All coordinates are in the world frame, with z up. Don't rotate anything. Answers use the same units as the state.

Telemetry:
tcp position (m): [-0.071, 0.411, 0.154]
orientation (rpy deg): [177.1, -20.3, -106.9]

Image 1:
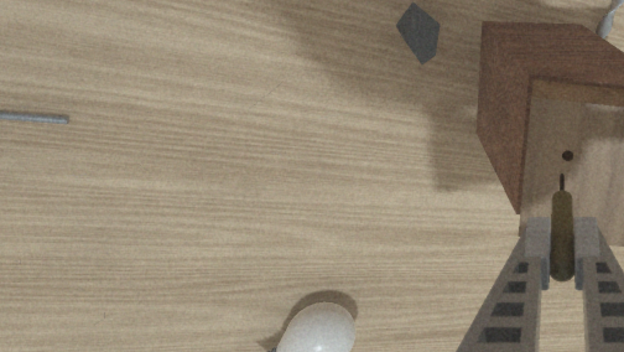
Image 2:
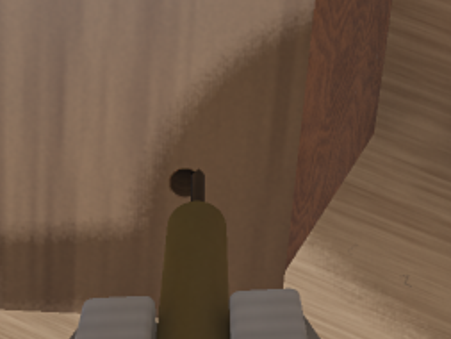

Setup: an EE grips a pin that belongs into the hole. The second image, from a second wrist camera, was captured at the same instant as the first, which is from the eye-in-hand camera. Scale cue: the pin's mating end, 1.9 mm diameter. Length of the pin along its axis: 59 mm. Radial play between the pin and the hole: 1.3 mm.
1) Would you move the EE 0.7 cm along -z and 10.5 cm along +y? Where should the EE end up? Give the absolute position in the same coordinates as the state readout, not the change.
[-0.071, 0.516, 0.147]
